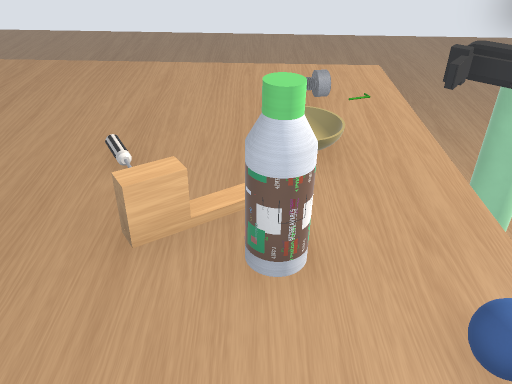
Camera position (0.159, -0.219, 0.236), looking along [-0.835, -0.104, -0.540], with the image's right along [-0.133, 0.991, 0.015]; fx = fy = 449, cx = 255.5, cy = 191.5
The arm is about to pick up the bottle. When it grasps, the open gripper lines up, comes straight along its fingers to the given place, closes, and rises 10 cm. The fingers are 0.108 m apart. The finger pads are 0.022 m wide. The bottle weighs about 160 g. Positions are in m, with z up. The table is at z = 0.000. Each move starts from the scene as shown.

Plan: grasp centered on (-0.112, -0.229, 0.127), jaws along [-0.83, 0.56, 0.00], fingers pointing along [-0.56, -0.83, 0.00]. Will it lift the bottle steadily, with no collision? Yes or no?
No

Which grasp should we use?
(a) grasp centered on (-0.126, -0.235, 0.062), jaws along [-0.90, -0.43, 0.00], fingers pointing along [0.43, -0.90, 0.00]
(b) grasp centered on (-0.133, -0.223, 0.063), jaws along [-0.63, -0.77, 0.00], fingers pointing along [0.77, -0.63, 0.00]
(a)

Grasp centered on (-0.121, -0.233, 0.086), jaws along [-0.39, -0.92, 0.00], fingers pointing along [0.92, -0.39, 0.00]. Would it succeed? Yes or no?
Yes

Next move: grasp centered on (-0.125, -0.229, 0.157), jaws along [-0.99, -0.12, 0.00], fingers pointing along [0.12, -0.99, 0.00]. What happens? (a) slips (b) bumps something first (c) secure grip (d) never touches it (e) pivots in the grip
d

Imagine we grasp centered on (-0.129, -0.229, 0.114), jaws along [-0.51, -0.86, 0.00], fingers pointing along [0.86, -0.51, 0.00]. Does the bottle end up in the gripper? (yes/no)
no

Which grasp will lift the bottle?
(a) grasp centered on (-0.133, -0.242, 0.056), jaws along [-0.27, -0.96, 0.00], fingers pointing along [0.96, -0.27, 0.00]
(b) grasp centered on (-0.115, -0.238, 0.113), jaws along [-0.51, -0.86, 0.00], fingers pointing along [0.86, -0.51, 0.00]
(b)
